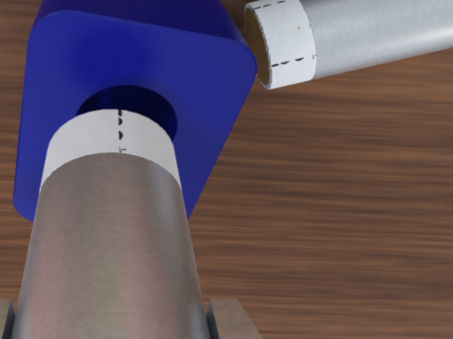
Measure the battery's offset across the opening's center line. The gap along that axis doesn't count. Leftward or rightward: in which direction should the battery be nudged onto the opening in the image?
Rightward
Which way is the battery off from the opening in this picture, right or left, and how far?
Left, 5 mm
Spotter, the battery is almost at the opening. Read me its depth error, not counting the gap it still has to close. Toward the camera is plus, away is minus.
+10 mm
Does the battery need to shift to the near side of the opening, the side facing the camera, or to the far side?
far
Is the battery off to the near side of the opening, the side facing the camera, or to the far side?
near
